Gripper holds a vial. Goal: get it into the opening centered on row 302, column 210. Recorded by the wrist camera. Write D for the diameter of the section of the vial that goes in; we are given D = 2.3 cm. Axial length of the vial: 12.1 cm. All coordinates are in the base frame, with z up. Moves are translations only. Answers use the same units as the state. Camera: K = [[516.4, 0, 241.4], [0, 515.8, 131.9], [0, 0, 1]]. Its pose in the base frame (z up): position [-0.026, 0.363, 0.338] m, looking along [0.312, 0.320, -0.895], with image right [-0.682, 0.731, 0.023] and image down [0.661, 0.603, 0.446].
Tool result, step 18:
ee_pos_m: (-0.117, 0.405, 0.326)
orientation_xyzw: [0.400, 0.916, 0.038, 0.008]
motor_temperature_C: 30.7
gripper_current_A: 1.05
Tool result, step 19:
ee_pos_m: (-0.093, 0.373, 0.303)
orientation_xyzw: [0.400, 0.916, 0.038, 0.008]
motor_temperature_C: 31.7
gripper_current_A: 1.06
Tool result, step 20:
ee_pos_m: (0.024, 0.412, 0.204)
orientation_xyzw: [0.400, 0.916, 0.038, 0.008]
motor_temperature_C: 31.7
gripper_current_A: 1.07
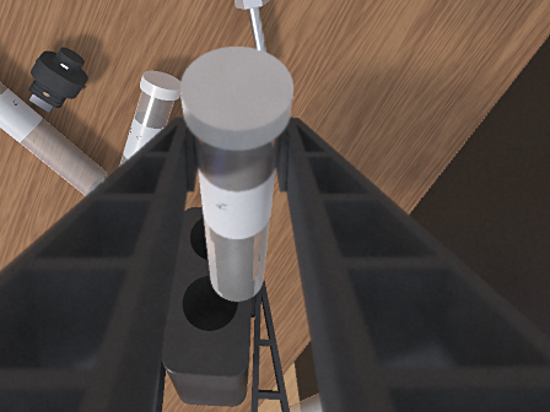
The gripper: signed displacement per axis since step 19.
(0.117, 0.039, -0.099)
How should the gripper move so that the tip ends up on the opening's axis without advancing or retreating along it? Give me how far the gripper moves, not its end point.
(0.009, -0.009, 0.002)
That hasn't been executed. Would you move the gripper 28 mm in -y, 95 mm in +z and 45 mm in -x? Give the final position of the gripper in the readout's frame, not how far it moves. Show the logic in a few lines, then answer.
Now at (0.024, 0.412, 0.204)
Move by (-0.045, -0.028, 0.095)
x: 0.024 - 0.045 = -0.021
y: 0.412 - 0.028 = 0.384
z: 0.204 + 0.095 = 0.299
Answer: (-0.021, 0.384, 0.299)
